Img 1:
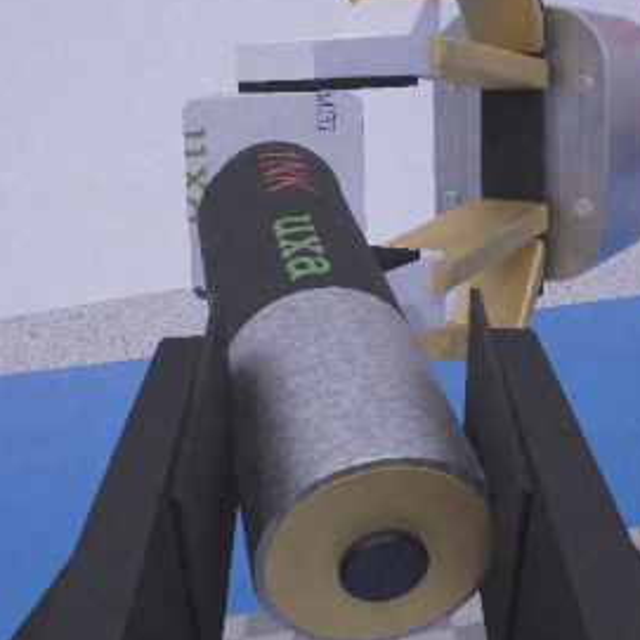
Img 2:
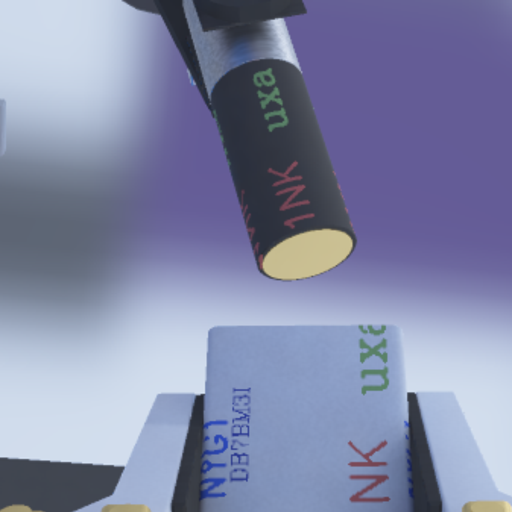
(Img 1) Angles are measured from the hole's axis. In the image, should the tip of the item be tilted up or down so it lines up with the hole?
down
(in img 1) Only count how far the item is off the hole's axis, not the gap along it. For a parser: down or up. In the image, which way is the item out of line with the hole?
up
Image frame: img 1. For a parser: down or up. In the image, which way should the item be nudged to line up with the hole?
down
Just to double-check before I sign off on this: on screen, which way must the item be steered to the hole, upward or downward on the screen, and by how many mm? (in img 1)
Downward, 2.5 mm
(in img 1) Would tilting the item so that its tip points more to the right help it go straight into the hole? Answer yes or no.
yes
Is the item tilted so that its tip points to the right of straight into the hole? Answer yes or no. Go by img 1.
no
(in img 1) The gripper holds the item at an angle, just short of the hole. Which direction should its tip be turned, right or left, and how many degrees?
Right, 9 degrees
